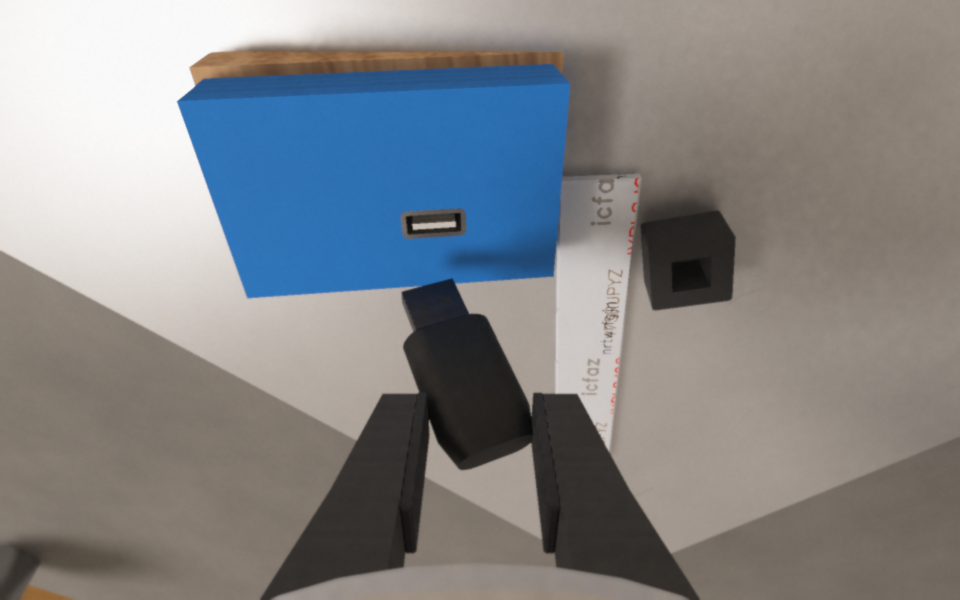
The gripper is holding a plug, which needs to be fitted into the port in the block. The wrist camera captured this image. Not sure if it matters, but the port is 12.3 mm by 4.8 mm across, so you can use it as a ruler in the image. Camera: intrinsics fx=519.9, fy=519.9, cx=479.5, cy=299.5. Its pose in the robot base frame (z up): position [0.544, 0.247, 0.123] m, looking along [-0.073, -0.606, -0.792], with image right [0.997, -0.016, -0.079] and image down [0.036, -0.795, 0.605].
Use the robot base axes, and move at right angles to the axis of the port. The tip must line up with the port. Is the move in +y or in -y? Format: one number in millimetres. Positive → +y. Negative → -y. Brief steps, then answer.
Move right ≈ 2.2 mm, along [0.98, -0.03, -0.18]
Move away from the camera ≈ -11.9 mm, along [-0.03, -1.00, 0.01]
y: 2.2 × -0.03 + -11.9 × -1.0 = 11.8 mm
Final answer: 11.8
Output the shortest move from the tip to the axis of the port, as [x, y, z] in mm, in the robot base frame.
[2.6, 11.8, -0.5]
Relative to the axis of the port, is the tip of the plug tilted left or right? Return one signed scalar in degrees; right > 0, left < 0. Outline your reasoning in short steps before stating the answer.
Tip at (427, 290)
30 mm back along its center line: (477, 406)
If it were straight, that would be at (430, 389)
The difference has a component of 46.9 px right
At about 5.4 px/mm, that's 46.9 / 5.4 = 8.7 mm
Its back end leans asin(8.7 / 30) = 17° that way, so its tip points left
Final answer: -17
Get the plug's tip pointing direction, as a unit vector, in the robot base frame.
[-0.44, 0.29, -0.85]
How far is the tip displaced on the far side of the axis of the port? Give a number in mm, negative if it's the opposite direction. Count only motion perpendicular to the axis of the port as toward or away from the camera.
11.9
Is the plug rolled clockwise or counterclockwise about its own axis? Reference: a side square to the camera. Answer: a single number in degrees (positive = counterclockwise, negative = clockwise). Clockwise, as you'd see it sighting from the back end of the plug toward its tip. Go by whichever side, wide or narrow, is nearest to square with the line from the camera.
-14
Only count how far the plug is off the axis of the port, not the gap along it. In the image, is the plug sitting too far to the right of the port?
No
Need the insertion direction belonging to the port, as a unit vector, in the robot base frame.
[-0.18, 0.00, -0.98]
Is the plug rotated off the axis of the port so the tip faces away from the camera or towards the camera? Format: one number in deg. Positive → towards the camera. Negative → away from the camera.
17
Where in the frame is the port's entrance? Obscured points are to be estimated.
(433, 223)
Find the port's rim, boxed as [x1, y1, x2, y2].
[405, 212, 461, 234]
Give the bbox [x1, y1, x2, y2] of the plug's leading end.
[400, 277, 452, 303]
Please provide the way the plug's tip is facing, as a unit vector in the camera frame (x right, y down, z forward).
[-0.38, -0.76, 0.53]
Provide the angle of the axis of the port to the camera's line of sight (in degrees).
29°
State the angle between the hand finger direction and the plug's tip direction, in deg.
32°
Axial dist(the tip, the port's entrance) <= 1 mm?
No
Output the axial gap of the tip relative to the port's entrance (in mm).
8.8 mm
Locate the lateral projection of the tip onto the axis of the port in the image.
(435, 244)
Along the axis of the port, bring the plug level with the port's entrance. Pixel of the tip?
(426, 268)
